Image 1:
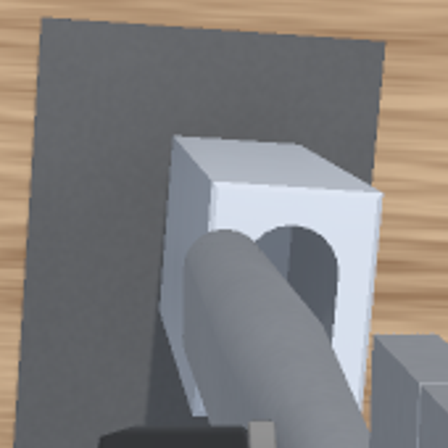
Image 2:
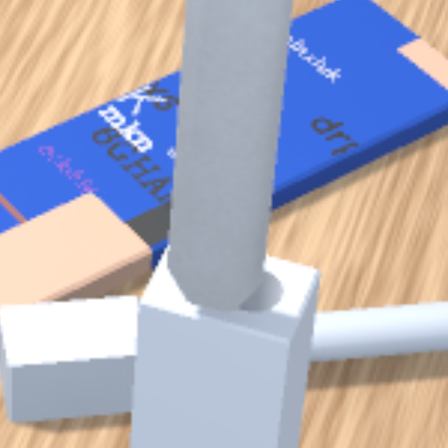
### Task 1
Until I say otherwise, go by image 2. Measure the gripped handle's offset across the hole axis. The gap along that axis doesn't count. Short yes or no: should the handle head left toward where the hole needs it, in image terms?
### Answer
No

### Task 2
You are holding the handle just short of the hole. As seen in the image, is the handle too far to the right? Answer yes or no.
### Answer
No

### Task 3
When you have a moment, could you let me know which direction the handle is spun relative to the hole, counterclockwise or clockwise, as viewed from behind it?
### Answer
Counterclockwise

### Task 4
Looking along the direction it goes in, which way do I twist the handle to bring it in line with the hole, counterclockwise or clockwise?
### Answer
Twist it 4° clockwise.

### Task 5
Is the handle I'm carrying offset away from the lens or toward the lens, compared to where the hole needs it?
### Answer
It's offset toward the lens.
